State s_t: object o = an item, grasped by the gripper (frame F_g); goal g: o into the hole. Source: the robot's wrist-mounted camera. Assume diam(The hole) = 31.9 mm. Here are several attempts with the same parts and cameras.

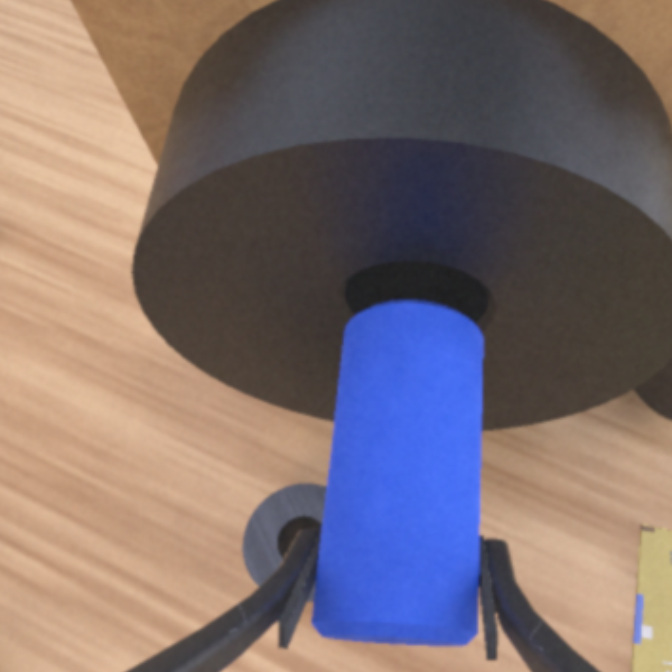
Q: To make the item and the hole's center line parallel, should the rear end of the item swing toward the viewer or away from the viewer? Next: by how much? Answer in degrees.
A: 0 degrees
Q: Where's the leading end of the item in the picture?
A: (414, 332)

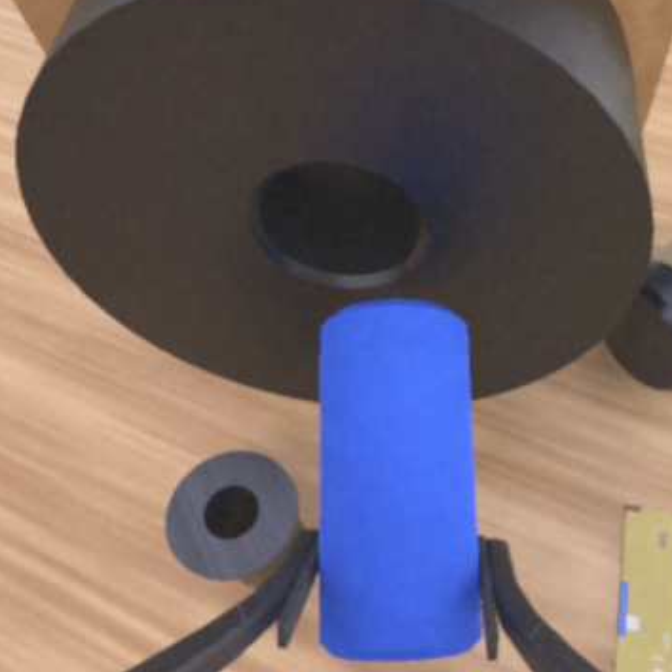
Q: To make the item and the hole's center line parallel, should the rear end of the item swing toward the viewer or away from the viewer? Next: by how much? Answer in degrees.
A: 13 degrees toward
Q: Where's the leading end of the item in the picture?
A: (394, 323)
